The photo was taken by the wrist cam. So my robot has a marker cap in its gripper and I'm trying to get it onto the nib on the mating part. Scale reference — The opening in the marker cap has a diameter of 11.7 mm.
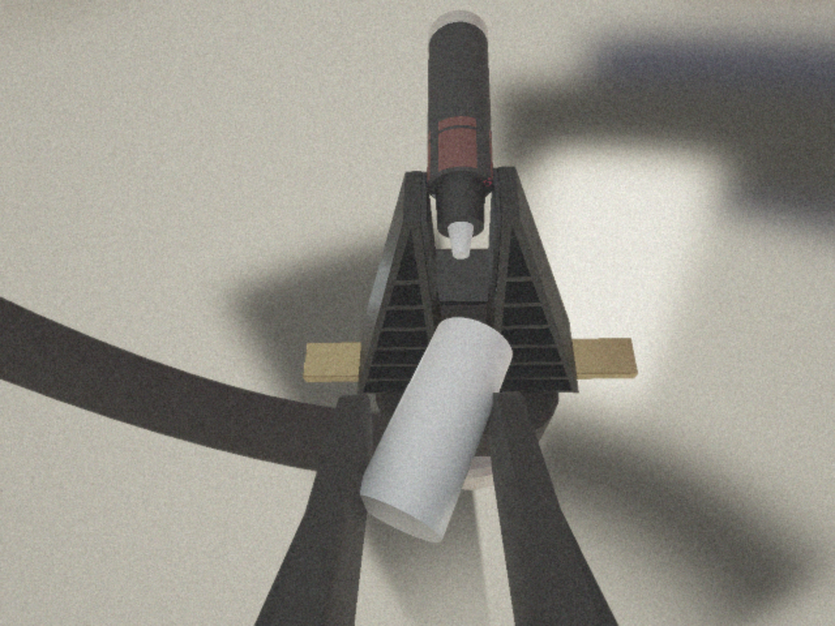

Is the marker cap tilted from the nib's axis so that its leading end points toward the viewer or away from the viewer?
away

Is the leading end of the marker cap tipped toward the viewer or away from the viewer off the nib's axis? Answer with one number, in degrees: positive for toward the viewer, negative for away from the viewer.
-17

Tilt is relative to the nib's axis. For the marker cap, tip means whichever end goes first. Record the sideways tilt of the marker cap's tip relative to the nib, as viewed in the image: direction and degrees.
Right, 21°

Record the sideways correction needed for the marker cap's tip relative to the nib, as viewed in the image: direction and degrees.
Left, 21°
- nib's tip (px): [461, 255]
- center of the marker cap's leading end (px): [474, 342]
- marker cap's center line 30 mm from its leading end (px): [411, 485]
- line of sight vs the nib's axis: 64 degrees
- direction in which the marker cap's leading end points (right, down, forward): [0.41, -0.75, 0.52]
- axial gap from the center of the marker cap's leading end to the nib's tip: 18.4 mm
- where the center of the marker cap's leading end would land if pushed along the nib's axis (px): [472, 257]
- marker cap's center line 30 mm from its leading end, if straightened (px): [478, 506]
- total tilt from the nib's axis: 27 degrees
